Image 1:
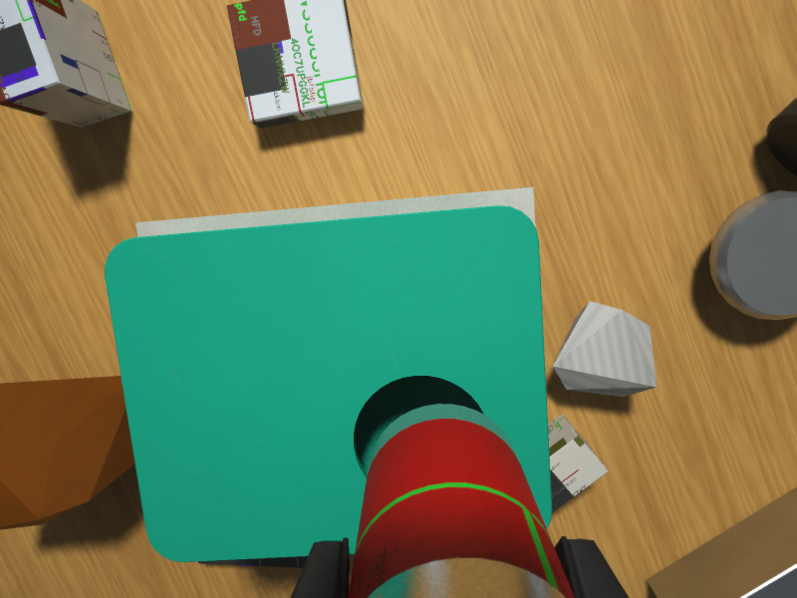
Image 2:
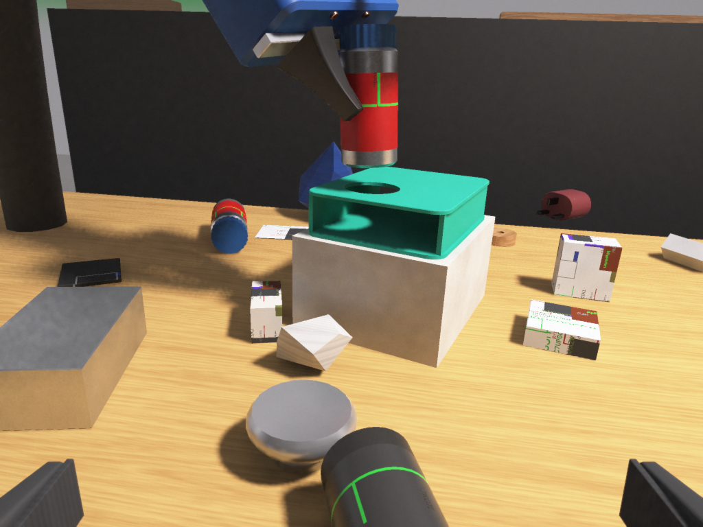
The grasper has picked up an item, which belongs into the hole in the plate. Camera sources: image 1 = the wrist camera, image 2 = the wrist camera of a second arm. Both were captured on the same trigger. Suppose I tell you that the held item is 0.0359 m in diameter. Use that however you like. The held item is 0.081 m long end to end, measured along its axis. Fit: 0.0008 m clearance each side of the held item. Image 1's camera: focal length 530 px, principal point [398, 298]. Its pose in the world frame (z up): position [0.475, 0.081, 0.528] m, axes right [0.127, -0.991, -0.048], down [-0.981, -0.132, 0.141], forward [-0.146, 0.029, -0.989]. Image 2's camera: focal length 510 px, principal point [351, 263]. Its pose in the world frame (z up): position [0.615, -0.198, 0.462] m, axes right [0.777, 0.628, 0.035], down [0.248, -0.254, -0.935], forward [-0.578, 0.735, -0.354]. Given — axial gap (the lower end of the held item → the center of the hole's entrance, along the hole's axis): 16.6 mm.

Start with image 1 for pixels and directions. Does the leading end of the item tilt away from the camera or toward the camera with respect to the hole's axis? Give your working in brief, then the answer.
Leading end at [442, 470]
30 mm back along its center line: [452, 552]
If it were straight, that would be at [448, 544]
The difference has a component of 8.2 px away from the camera
At about 4.94 px/mm, that's 8.2 / 4.94 = 1.7 mm
Its back end leans asin(1.7 / 30) = 3° that way, so its leading end points toward the camera
=> Toward
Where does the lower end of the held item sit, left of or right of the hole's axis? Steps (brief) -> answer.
Leading end at [442, 470], hole at [421, 441]
Gap along the axis ≈ 16.6 mm
Pushed straight in, it lands at [440, 442]
Its miss has a component of 19.1 px right
Scale that way ≈ 3.65 px/mm
Offset = 19.1 / 3.65 = 5.2 mm
=> Right
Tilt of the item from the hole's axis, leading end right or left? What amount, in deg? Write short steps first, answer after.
Leading end at [442, 470]
30 mm back along its center line: [452, 552]
If it were straight, that would be at [448, 544]
The difference has a component of 3.5 px right
At about 5.36 px/mm, that's 3.5 / 5.36 = 0.7 mm
Its back end leans asin(0.7 / 30) = 1° that way, so its leading end points left
=> 1° left
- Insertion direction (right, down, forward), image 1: [0.05, -0.14, 0.99]
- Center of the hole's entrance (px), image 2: [372, 187]
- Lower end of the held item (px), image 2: [369, 163]
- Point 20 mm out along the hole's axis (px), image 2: [373, 157]
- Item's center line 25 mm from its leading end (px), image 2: [368, 124]
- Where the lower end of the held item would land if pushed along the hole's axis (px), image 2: [368, 189]
